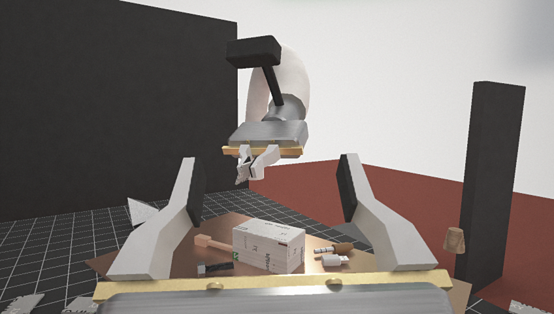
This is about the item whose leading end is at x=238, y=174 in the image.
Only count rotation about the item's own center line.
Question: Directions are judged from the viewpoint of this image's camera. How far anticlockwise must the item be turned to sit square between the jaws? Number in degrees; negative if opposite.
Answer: +23

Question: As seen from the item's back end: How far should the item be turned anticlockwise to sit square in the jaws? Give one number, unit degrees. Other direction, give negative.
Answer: -23

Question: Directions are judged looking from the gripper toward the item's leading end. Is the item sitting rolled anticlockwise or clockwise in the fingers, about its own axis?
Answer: anticlockwise

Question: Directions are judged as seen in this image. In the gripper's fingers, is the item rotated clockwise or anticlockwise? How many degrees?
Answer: clockwise, 23°
